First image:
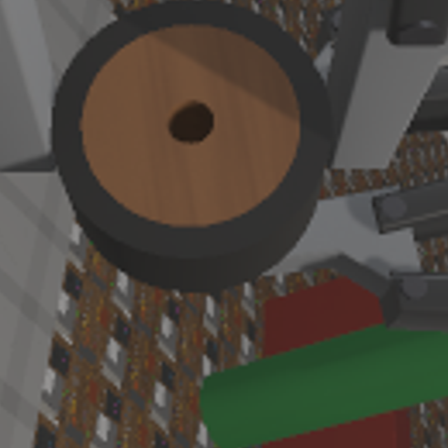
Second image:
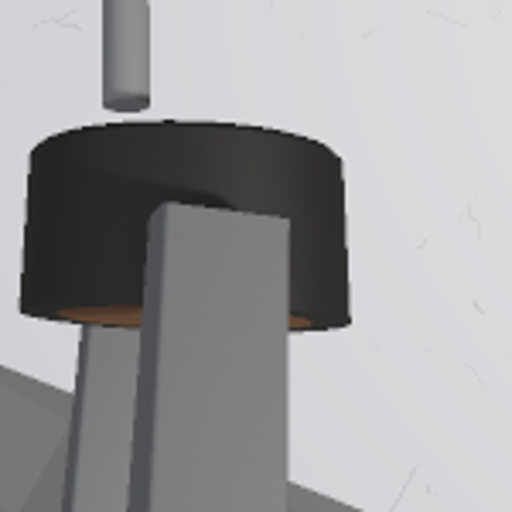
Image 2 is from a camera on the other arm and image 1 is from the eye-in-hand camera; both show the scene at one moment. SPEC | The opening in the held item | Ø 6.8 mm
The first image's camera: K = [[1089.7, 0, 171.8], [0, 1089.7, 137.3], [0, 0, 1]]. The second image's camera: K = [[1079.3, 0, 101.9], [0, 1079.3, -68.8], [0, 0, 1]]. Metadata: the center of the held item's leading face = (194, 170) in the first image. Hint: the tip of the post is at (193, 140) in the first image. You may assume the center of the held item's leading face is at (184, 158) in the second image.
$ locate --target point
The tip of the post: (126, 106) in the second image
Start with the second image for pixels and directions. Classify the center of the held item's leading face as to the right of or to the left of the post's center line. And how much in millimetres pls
right, 7.6 mm

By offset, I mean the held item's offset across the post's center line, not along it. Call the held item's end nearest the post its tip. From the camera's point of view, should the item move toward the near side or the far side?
Toward the near side.

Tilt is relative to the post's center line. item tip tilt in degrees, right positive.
2

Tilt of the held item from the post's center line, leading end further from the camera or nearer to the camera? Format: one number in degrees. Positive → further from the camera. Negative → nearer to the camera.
-1
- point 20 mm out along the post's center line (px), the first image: (193, 93)
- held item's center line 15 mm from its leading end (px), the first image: (191, 134)
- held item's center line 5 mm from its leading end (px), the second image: (184, 196)
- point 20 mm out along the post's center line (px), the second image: (126, 262)
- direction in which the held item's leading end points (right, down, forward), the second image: [0.04, -0.91, 0.41]
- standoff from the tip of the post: 6.6 mm
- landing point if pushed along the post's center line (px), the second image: (183, 109)
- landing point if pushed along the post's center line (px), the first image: (194, 183)
